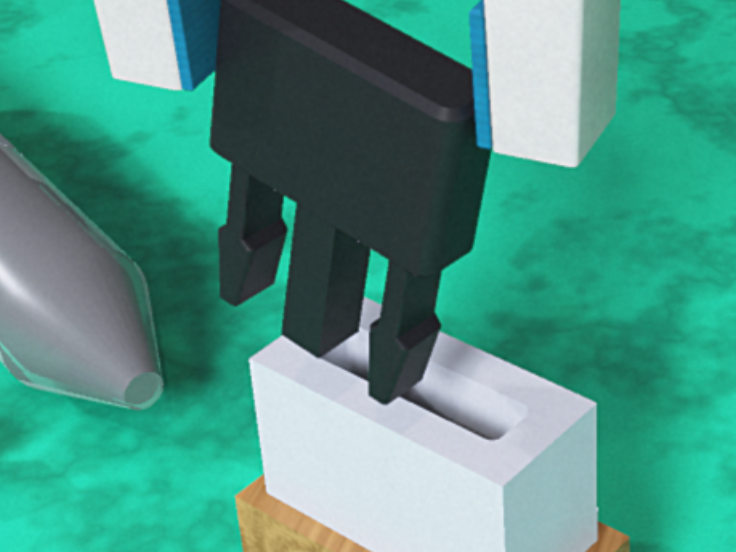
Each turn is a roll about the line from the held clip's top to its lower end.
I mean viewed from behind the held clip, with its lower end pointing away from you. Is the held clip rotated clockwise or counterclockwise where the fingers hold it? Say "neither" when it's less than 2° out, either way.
Clockwise
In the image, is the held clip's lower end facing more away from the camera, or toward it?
Away
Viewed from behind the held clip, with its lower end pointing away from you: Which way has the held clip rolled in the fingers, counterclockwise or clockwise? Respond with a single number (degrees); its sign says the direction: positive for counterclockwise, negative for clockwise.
-12.9
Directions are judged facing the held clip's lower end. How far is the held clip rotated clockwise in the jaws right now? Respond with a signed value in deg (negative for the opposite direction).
-12.9
